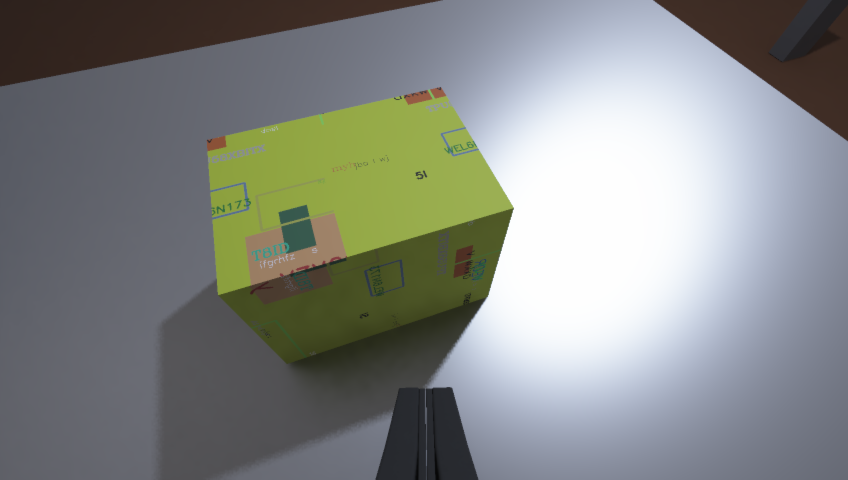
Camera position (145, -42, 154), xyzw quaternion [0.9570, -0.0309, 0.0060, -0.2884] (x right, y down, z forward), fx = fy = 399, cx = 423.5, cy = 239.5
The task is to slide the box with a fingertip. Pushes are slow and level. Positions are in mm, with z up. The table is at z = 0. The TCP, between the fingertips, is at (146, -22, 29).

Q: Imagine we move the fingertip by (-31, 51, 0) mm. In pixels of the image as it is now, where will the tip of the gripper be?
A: (329, 273)

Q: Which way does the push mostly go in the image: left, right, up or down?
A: up

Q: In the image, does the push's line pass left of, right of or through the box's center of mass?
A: Left of it

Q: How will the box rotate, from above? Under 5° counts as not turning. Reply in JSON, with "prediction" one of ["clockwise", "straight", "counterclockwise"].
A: {"prediction": "clockwise"}

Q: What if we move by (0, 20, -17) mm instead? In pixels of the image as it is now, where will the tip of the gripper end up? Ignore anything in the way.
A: (422, 369)

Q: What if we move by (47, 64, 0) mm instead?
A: (537, 231)

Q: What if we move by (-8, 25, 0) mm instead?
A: (395, 341)

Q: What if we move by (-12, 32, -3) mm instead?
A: (383, 324)

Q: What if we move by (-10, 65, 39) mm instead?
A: (377, 163)
